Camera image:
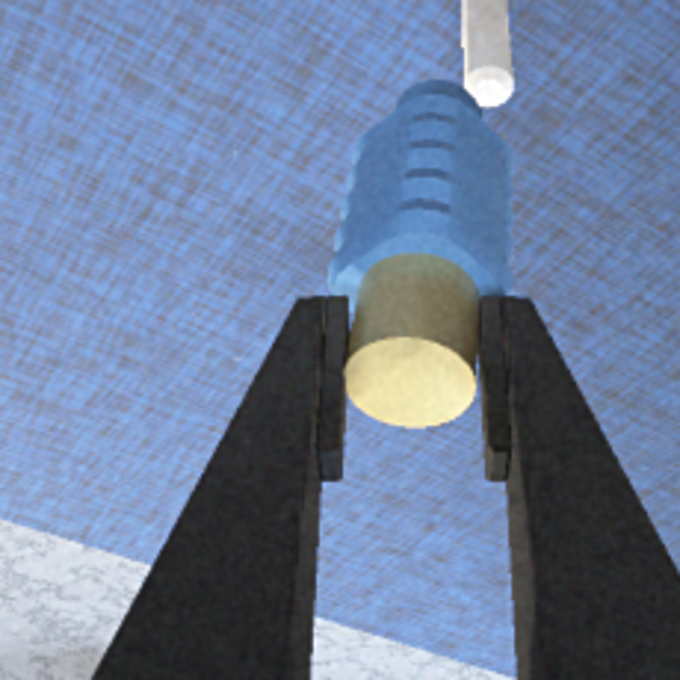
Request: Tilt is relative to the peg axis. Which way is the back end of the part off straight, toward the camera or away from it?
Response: Toward the camera, by 5°.
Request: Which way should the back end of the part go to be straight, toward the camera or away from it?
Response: Away from the camera, by 5°.
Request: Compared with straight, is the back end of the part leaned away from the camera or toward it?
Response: Toward the camera
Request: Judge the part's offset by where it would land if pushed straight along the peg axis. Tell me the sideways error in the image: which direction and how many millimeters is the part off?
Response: Left, 7.8 mm
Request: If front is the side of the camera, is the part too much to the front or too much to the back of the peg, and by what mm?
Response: Too much to the front, 3.3 mm.
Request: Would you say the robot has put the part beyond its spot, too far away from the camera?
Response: No
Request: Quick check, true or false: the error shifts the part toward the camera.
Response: True
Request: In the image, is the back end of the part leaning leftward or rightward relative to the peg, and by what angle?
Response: Leftward, 3°
